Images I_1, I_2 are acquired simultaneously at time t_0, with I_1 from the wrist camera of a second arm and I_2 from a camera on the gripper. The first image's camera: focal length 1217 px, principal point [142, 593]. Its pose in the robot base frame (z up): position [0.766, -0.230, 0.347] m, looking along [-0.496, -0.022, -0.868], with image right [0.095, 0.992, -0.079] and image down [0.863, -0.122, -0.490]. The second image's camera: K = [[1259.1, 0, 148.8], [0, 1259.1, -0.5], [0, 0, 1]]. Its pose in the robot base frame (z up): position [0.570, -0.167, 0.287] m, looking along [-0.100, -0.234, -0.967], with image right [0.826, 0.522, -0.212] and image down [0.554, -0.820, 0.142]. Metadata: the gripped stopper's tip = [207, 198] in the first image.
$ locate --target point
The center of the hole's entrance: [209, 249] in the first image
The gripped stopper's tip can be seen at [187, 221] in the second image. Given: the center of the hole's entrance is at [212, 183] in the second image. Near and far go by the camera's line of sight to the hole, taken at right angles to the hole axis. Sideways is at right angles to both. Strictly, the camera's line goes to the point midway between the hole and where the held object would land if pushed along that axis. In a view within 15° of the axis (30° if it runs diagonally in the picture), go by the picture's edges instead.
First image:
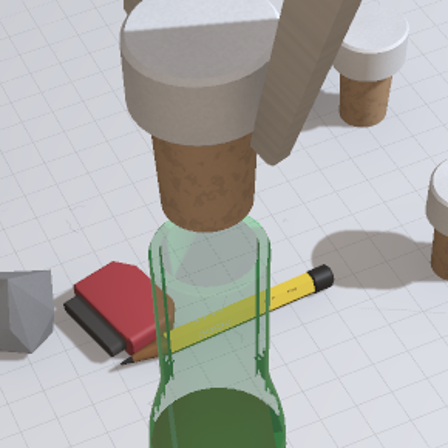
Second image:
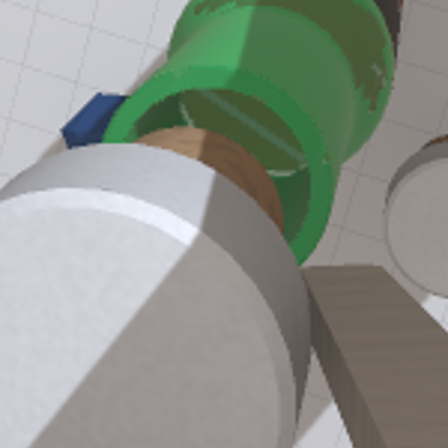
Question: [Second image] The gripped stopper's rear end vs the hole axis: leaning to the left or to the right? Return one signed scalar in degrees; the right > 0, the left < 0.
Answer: 0
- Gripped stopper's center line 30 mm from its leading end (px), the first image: [202, 73]
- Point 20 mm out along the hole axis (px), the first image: [206, 176]
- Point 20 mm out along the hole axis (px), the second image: [177, 243]
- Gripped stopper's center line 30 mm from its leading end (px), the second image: [115, 342]
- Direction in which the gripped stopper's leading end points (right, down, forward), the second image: [0.21, -0.14, 0.97]
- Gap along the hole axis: 14.0 mm
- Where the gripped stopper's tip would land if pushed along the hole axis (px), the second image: [210, 182]
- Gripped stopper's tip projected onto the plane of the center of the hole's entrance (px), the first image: [209, 248]

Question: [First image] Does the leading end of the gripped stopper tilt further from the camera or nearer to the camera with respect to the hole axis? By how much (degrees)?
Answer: 0 deg
